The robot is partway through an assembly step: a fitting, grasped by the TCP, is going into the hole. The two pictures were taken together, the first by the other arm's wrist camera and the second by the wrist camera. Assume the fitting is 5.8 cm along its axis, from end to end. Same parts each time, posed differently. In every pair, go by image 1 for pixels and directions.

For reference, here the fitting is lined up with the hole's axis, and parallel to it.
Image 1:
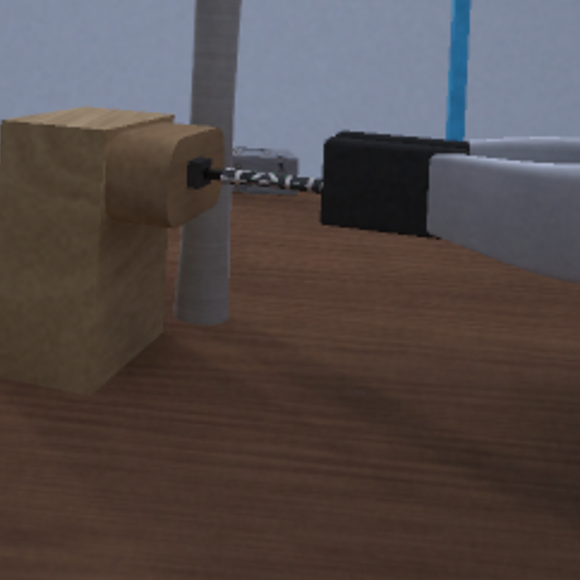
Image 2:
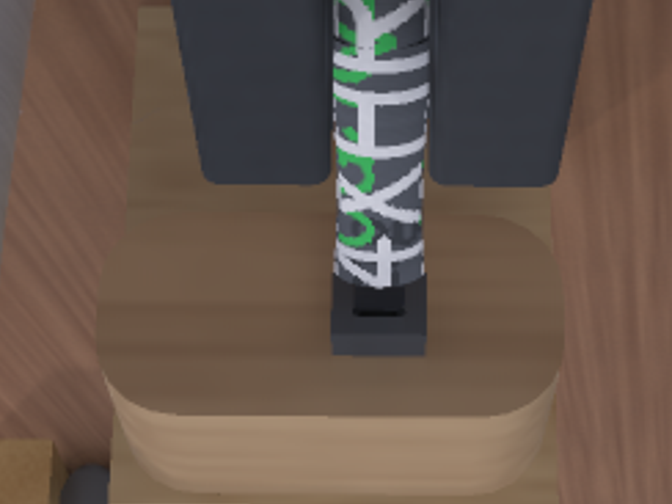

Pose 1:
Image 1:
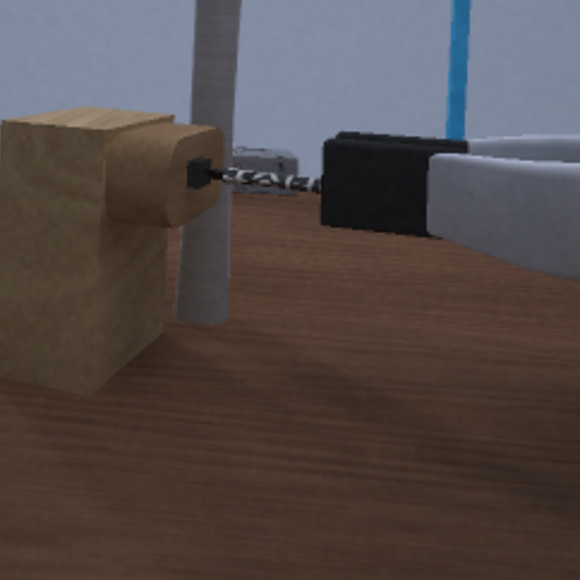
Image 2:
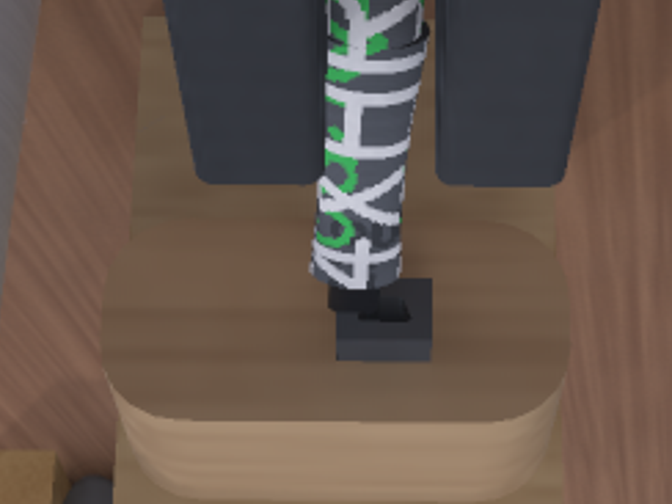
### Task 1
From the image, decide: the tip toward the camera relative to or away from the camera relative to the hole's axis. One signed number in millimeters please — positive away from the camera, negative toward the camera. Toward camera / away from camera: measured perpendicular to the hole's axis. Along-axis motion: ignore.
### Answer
3.1
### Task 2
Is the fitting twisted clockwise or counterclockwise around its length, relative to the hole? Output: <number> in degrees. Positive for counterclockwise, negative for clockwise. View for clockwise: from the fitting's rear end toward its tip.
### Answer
0
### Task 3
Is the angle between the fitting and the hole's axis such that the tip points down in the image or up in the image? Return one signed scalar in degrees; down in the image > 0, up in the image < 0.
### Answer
0
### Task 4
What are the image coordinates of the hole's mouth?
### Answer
[205, 173]

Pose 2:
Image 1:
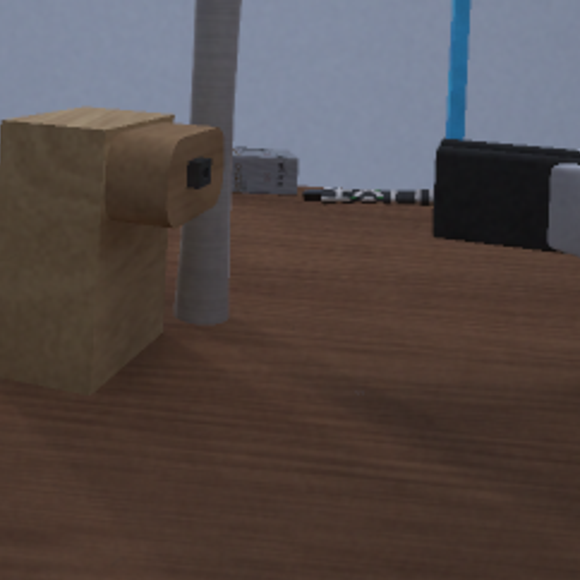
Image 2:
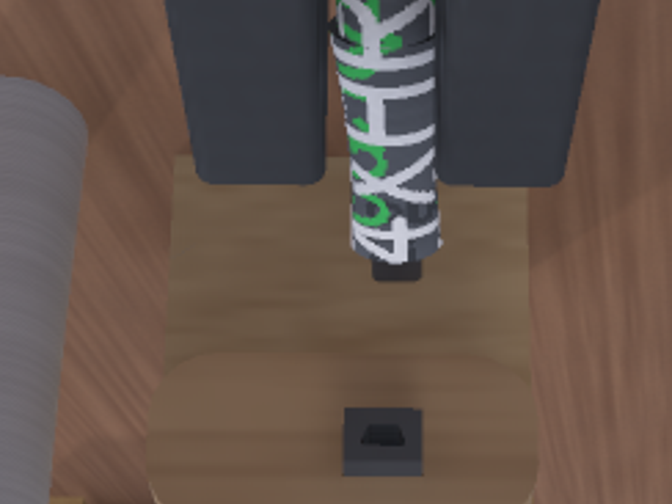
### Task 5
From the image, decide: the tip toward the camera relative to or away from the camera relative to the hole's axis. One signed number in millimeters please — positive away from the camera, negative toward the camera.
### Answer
-0.7
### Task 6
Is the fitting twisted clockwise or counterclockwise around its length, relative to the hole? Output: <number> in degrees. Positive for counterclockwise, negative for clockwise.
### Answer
0
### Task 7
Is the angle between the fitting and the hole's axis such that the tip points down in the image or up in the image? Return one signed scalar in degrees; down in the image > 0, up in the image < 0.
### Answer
5
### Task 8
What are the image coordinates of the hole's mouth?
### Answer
[205, 173]

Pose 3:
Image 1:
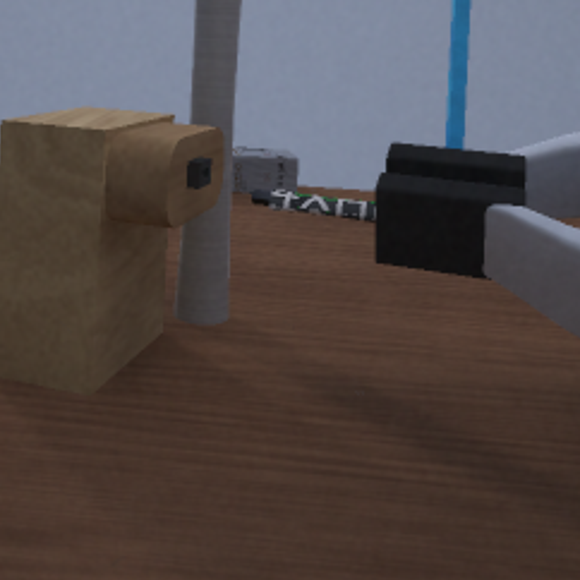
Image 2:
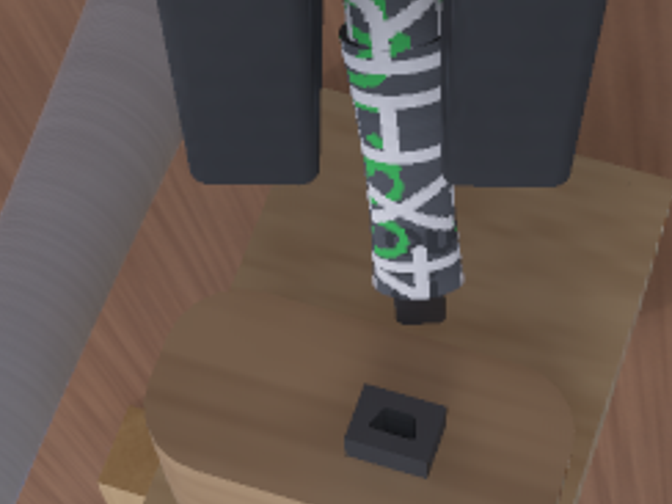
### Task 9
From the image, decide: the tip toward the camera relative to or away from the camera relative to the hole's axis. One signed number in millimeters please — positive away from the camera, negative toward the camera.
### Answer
-0.4
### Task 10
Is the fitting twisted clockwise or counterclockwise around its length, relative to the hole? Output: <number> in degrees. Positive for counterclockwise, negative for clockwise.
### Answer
18
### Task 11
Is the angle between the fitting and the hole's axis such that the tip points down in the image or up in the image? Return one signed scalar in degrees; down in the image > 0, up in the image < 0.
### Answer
0
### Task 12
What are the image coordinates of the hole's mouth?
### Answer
[205, 173]

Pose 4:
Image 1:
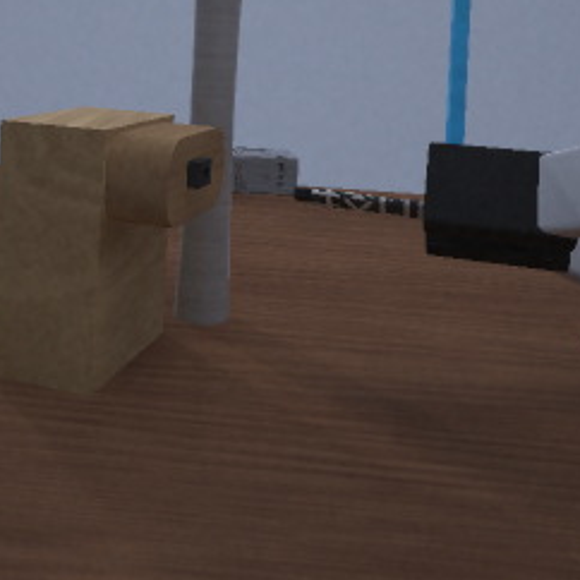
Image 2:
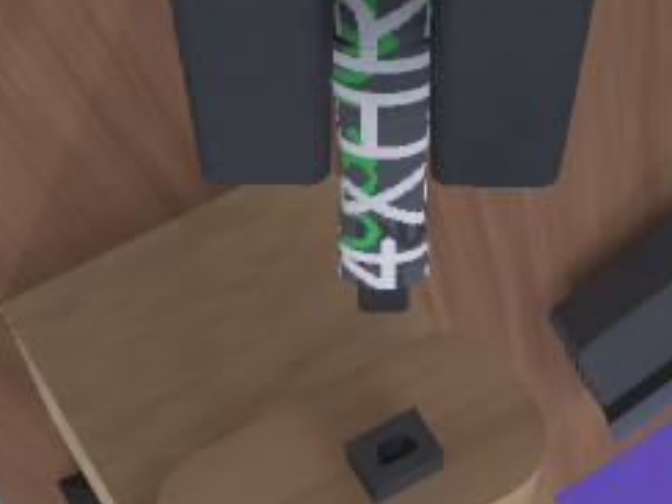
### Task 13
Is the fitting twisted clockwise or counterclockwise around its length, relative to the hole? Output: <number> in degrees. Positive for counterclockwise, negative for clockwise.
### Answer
-31
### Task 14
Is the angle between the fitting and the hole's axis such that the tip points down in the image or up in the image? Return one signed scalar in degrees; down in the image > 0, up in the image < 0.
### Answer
-1
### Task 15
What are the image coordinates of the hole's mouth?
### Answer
[205, 173]
